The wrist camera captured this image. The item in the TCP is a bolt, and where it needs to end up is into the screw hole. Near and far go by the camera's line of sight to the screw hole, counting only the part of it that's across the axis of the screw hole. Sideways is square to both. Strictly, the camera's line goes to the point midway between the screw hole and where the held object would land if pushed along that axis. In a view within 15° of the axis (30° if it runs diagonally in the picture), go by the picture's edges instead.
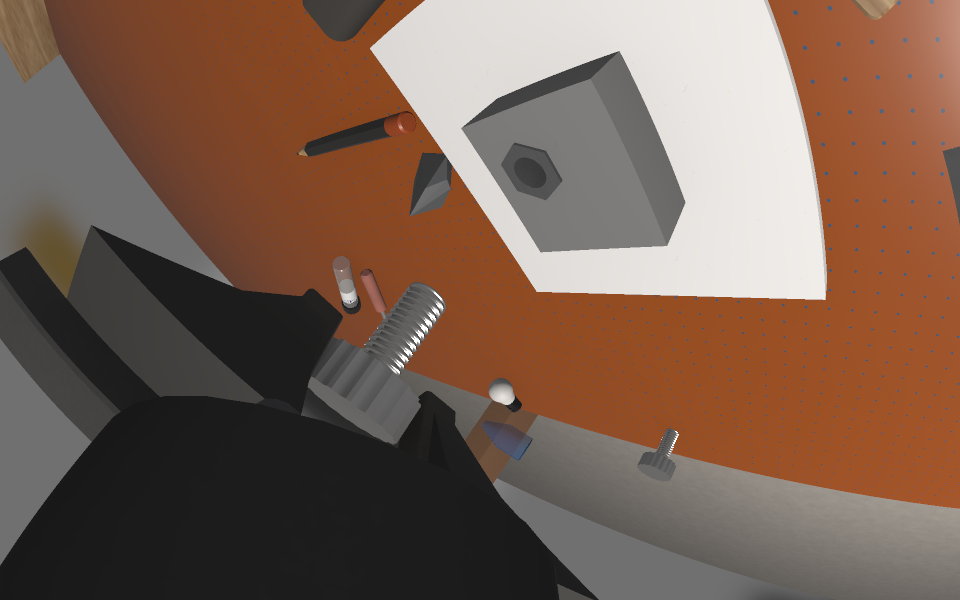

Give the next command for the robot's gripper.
Swing the bolt's tail end 3° left and 5° farther from the camera, pivoting on its tip. Move the bolt 1 mm left and 3 mm farther from the camera. Then push it straight in.
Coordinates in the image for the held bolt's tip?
[428, 296]
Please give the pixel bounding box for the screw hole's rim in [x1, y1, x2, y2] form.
[514, 157, 546, 187]
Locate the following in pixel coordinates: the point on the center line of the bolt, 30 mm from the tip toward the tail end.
[349, 405]
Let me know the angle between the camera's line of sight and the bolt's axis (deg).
64°
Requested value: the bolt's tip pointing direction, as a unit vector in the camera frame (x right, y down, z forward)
[0.48, -0.71, 0.51]
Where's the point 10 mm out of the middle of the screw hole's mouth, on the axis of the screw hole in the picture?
[512, 192]
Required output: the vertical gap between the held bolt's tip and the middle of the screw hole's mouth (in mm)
51 mm
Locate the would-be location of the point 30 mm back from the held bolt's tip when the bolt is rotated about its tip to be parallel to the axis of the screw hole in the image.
[341, 400]
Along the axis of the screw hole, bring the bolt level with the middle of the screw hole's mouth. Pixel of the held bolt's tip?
[537, 169]
